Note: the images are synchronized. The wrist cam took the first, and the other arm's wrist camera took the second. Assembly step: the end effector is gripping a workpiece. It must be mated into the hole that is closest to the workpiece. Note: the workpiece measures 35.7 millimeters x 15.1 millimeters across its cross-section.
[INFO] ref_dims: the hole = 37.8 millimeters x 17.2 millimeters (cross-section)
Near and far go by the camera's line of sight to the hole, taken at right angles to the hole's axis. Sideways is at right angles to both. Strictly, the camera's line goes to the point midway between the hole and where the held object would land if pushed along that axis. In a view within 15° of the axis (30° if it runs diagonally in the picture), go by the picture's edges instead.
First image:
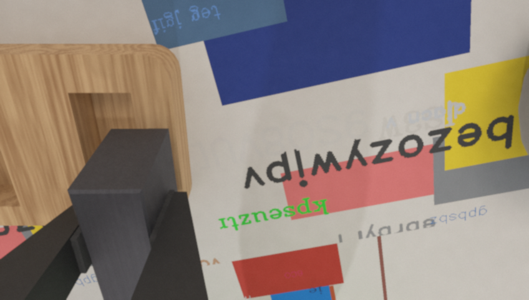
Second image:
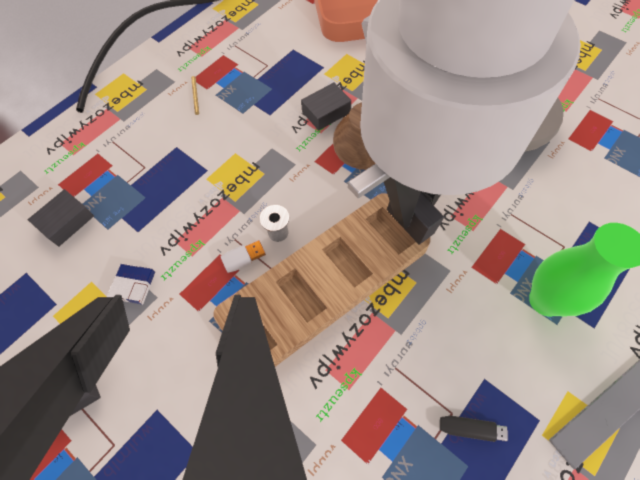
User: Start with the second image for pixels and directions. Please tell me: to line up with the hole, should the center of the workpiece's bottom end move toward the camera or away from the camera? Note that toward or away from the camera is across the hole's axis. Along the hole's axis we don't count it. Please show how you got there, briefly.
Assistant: The second image: leading end at (409, 222), hole at (390, 230)
The first image: leading end at (150, 182), hole at (111, 153)
Let g be the gap along the axis, d the offset away from the second image's camera, and s the offset to the right in the second image
s ≈ 12.1 mm
In the second image it looks 8.9 mm out along the axis: 0.48 g + 0.88 d - 0.03 s = 8.9
In the first image it looks 0.6 mm out along the axis: 0.57 g - 0.8 d + 0.19 s = 0.6
Solving: g = 6.7 mm, d = 6.9 mm
Final answer: toward
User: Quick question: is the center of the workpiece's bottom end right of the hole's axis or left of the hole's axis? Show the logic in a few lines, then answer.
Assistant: Leading end at (409, 222), hole at (390, 230)
Gap along the axis ≈ 6.7 mm
Pushed straight in, it lands at (408, 226)
Its miss has a component of 16.4 px right
Scale that way ≈ 1.36 px/mm
Offset = 16.4 / 1.36 = 12.1 mm
Final answer: right
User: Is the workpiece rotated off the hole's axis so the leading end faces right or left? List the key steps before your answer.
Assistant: Leading end at (409, 222)
20 mm back along its center line: (416, 208)
If it were straight, that would be at (414, 207)
The difference has a component of 1.9 px right
At about 1.48 px/mm, that's 1.9 / 1.48 = 1.3 mm
Its tail end leans asin(1.3 / 20) = 4° that way, so its leading end points left
Final answer: left
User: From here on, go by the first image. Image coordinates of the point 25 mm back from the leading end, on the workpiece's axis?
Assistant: (124, 246)
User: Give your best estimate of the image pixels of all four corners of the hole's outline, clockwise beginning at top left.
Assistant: (67, 92), (130, 92), (149, 206), (95, 206)
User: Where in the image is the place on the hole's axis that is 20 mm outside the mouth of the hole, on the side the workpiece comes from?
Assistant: (82, 190)
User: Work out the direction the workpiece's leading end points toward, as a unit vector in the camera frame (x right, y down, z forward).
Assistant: [-0.02, -0.51, 0.86]
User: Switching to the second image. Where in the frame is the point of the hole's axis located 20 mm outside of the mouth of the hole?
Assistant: (393, 216)
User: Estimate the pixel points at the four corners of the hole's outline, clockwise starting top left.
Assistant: (365, 219), (382, 206), (416, 241), (398, 254)
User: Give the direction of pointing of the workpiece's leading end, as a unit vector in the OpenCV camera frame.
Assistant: [-0.02, 0.39, 0.92]
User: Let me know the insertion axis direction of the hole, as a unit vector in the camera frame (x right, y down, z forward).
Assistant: [0.03, 0.43, 0.90]
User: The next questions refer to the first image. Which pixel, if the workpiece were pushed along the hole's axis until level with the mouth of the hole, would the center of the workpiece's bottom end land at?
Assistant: (156, 171)
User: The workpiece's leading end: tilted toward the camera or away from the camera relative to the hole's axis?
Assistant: toward
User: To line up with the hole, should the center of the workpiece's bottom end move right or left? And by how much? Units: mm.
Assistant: left, 13.7 mm
